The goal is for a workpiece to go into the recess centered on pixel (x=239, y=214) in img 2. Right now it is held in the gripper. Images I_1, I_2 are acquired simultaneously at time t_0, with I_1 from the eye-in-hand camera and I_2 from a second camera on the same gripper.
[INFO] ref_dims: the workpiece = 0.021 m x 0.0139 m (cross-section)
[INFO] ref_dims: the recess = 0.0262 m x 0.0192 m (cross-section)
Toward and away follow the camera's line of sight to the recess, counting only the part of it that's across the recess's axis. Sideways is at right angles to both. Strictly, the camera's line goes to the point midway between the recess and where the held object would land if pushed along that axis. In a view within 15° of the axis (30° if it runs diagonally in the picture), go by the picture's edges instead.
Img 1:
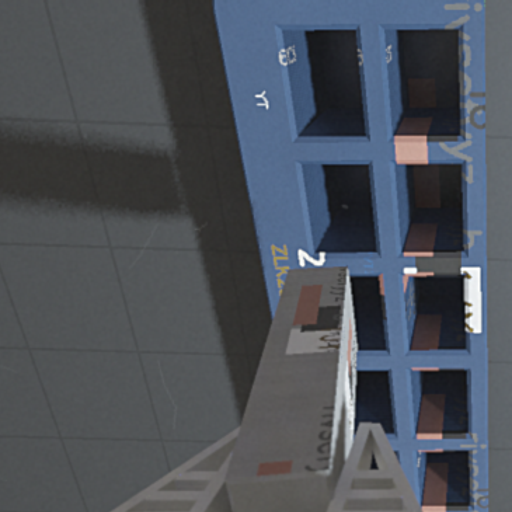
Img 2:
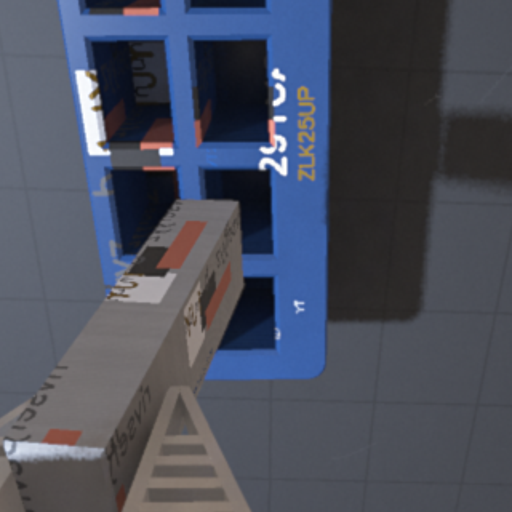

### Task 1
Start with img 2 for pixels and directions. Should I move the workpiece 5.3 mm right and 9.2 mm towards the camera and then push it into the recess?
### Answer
Not yet. That move goes the wrong way. Tilt the workpiece's rear end 7.0° right and 4.0° towards the camera, pivoting on its leading end. Shift the workpiece 5.3 mm right and 9.2 mm away from the camera. Then guide it straight in.

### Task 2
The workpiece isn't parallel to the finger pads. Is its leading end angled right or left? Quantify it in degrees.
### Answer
right, 7.8°

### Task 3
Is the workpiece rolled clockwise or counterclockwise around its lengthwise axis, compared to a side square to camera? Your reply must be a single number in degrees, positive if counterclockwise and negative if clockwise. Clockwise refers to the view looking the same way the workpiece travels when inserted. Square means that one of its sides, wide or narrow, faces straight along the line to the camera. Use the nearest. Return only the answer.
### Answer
30.5
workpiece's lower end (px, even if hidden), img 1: (324, 307)
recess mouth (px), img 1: (339, 211)
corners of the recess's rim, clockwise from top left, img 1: (300, 165), (368, 164), (376, 254), (313, 254)
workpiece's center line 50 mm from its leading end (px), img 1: (308, 408)
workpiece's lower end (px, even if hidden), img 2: (212, 242)
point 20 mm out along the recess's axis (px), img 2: (234, 241)
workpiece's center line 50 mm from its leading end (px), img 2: (147, 359)
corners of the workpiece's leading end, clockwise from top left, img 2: (181, 200), (236, 202), (241, 282), (189, 279)
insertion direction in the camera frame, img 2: [-0.01, -0.55, 0.84]
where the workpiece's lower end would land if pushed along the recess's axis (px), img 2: (228, 180)
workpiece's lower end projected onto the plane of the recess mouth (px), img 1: (352, 245)

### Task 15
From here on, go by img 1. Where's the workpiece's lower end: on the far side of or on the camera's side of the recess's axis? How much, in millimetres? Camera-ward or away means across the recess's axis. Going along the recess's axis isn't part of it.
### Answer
far side, 7.2 mm

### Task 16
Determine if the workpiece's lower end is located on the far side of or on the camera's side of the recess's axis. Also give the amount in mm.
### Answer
far side, 7.2 mm
